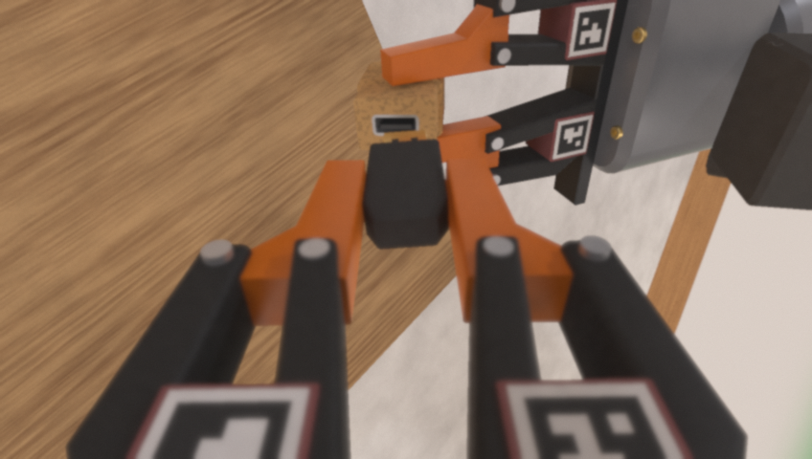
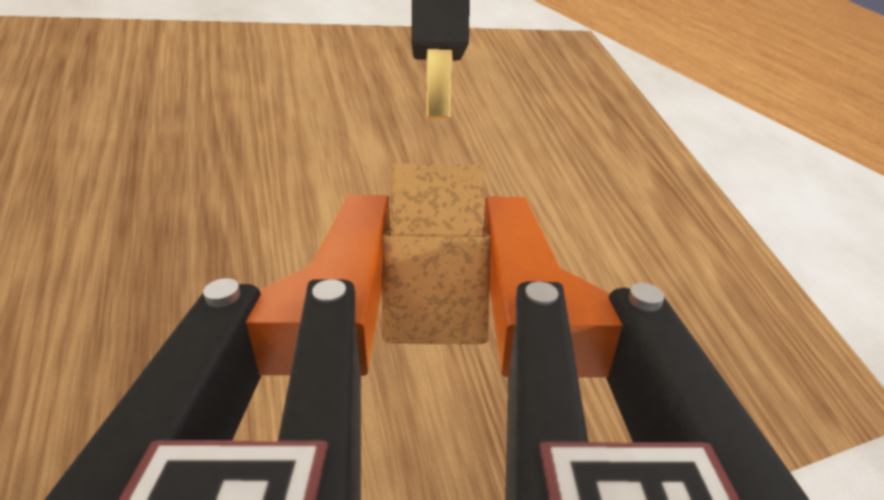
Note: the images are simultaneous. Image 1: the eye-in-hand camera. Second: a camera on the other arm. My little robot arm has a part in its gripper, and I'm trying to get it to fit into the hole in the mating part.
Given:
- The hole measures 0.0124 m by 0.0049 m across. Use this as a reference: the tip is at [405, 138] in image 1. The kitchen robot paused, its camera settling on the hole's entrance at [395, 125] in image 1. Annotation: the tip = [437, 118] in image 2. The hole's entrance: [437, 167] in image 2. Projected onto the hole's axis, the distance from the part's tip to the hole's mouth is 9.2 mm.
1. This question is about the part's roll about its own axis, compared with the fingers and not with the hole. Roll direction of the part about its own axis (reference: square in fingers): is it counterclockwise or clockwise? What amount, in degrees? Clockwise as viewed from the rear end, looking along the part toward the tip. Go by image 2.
Counterclockwise, 4°
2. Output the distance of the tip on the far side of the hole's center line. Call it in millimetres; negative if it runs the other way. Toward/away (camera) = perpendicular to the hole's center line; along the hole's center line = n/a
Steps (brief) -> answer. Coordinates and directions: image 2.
Image 2: tip at [437, 118], hole at [437, 167]
Image 1: tip at [405, 138], hole at [395, 125]
Let g be the gap along the axis, d the offset away from image 2's camera, and s the offset to the right in image 2
s ≈ -0.1 mm
In image 2 it looks 9.4 mm out along the axis: 1.0 g - 0.05 d = 9.4
In image 1 it looks 3.8 mm across the axis (right is positive): -0.94 d - 0.34 s = 3.8
Solving: g = 9.2 mm, d = -4.0 mm
Final answer: -4.0
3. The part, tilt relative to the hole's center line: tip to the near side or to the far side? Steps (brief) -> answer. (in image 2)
Tip at [437, 118]
20 mm back along its center line: [439, 8]
If it were straight, that would be at [439, 12]
The difference has a component of 4.4 px to the near side
At about 1.95 px/mm, that's 4.4 / 1.95 = 2.3 mm
Its rear end leans asin(2.3 / 20) = 7° that way, so its tip points to the far side
Final answer: Far side
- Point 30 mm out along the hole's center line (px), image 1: [380, 173]
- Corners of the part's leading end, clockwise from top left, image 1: [383, 132], [425, 129], [426, 144], [385, 147]
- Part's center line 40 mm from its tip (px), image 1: [406, 218]
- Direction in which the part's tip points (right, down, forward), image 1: [-0.01, -0.56, 0.83]
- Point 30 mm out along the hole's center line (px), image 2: [439, 15]
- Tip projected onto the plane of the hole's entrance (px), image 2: [437, 166]
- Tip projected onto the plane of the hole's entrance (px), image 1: [408, 125]
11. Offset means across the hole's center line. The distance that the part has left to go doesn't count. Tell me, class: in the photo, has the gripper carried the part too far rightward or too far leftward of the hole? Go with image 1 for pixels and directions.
It has carried it too far rightward.
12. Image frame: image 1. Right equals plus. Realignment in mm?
-3.8 mm
